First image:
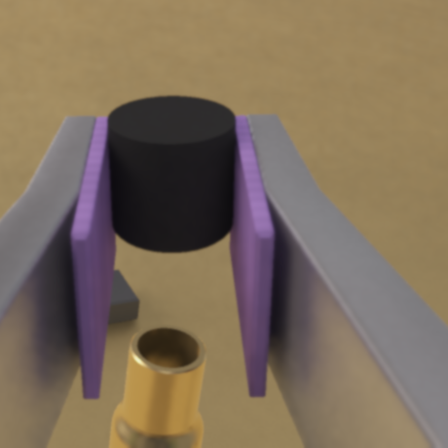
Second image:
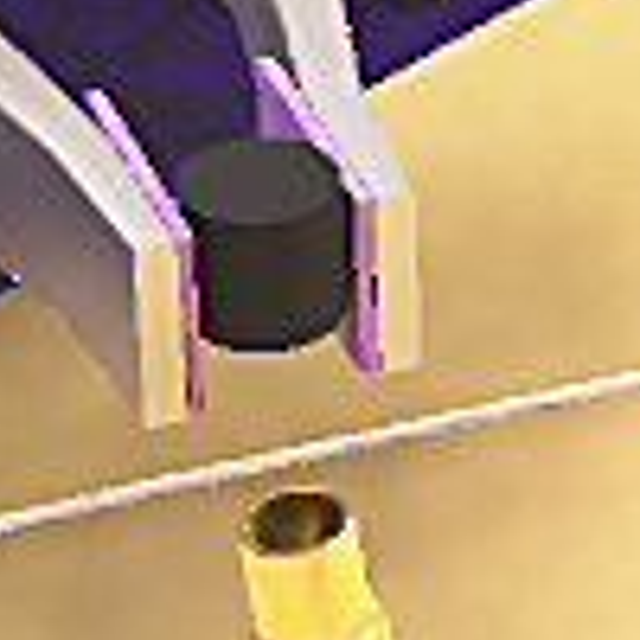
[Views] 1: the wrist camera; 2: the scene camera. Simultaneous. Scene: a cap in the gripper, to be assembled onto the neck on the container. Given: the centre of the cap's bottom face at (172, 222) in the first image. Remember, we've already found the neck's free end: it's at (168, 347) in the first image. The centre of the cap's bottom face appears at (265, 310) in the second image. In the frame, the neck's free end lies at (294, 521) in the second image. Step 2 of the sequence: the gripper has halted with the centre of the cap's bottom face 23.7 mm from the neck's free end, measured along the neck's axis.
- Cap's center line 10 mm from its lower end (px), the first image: (171, 155)
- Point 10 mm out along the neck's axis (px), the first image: (176, 292)
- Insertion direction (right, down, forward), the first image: [-0.12, 0.91, 0.40]
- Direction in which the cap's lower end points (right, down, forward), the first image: [0.01, 0.91, 0.42]
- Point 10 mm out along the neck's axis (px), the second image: (279, 444)
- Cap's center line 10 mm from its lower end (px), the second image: (261, 225)
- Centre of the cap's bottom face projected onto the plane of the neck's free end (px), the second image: (302, 494)
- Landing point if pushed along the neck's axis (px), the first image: (154, 362)

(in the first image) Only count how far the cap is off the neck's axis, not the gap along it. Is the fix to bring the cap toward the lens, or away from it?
Away from the lens, 4.0 mm.

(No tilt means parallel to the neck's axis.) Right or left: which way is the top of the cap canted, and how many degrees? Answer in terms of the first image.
Left, 7 degrees

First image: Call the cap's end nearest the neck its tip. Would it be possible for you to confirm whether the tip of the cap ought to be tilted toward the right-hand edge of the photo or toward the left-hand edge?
It ought to be tilted toward the left-hand edge.
